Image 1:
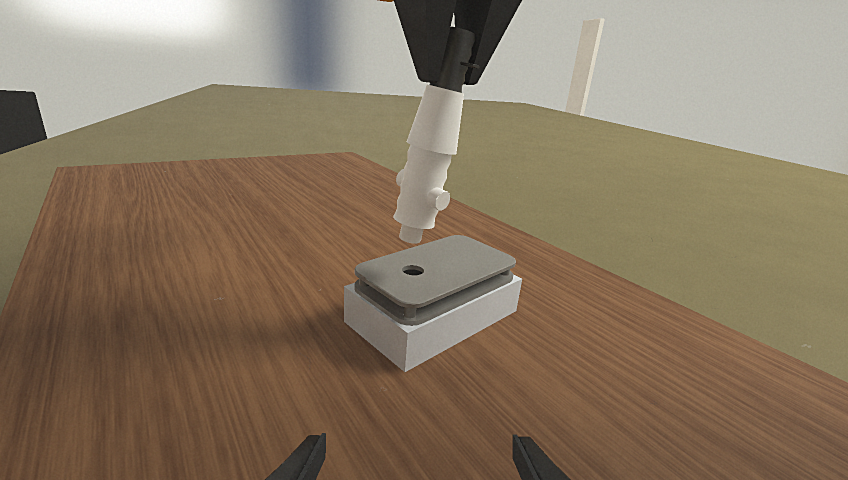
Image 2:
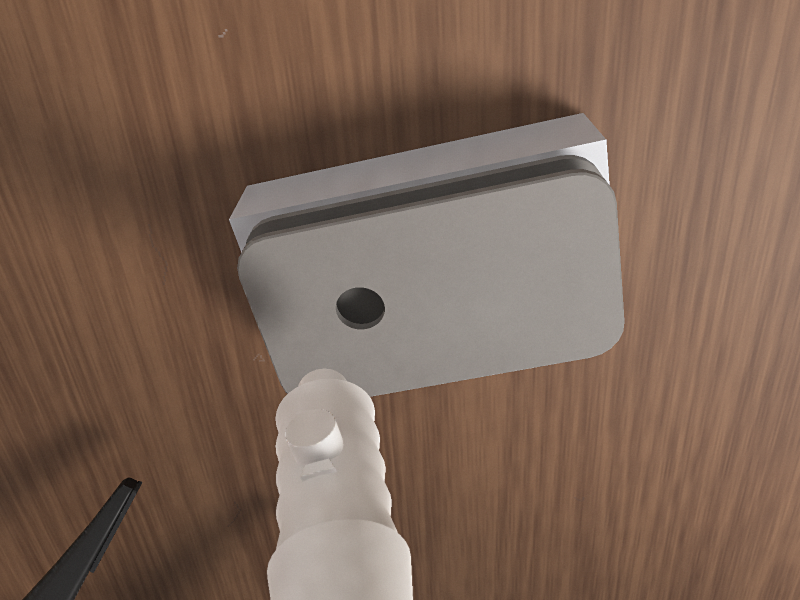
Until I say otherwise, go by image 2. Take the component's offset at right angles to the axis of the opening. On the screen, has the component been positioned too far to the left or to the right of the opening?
It has been positioned too far to the left.

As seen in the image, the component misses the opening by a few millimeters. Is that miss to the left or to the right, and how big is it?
To the left, 5.3 mm

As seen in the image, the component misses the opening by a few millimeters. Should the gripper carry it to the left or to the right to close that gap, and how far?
To the right, 5.3 mm

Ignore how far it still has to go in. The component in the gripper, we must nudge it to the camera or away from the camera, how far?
To the camera, 6.7 mm.

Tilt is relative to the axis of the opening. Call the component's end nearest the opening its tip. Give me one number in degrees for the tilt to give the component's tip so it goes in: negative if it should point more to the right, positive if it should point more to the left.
-9°

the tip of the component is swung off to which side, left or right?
left
